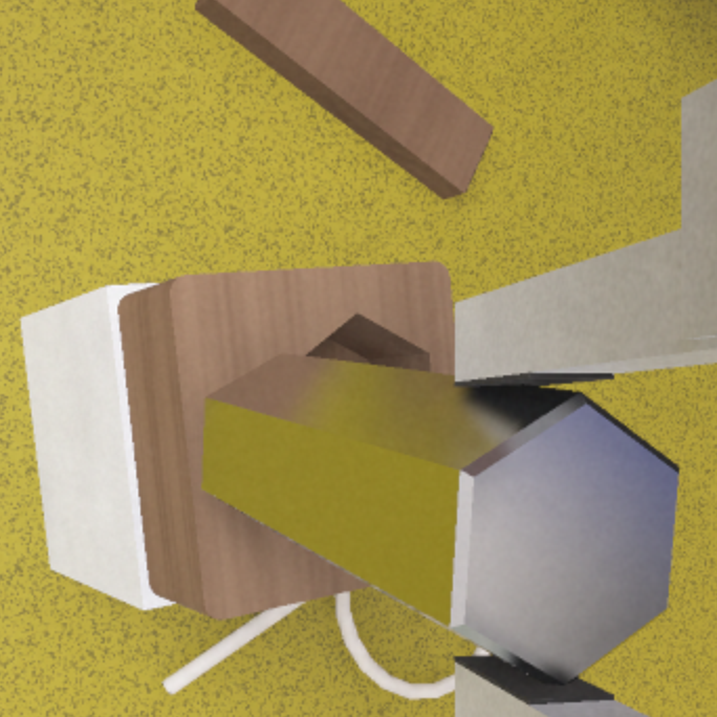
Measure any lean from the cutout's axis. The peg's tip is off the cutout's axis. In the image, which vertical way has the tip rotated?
Up
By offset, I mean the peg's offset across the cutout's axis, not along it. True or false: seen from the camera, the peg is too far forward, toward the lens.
True
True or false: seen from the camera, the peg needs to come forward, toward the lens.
False
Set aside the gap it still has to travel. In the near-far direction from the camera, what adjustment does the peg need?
Move it farther from the camera.
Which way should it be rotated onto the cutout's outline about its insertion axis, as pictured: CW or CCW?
CCW
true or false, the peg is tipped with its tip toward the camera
false
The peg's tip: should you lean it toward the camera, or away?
toward
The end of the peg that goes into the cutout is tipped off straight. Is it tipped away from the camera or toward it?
away
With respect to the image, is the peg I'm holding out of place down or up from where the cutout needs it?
down
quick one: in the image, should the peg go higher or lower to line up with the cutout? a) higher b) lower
a
